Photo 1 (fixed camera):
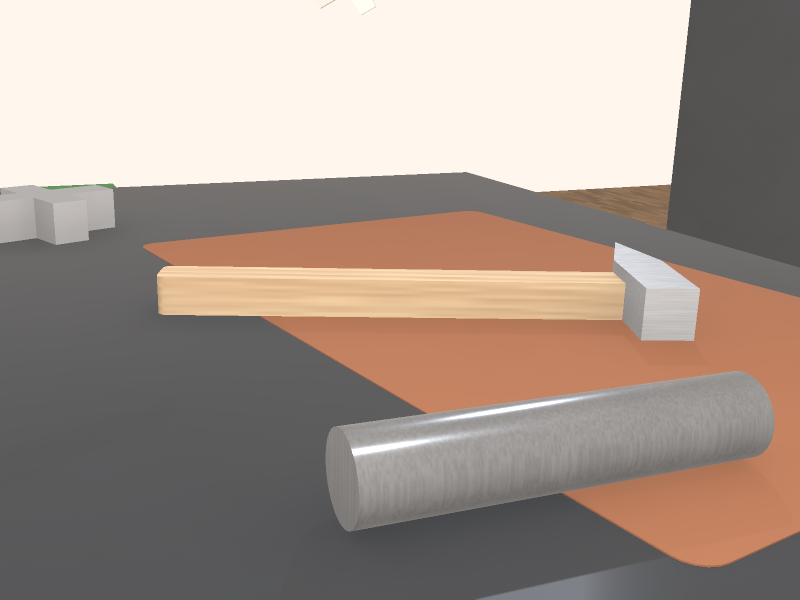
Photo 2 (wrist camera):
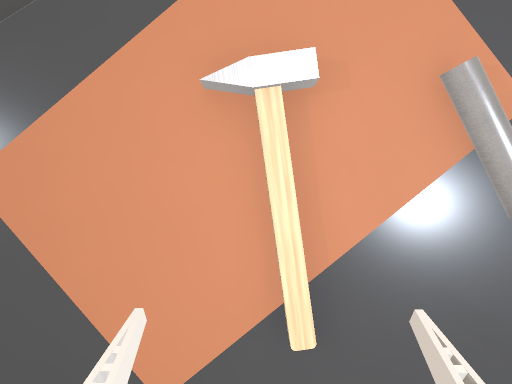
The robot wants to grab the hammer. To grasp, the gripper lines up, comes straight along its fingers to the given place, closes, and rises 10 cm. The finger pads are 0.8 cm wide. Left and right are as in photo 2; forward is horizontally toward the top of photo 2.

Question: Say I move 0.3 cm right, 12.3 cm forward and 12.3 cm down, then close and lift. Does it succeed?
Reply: Yes

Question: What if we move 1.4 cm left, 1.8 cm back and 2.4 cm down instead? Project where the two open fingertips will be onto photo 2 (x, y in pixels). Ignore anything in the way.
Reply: (134, 328) and (357, 329)

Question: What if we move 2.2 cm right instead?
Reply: (199, 314) and (465, 315)
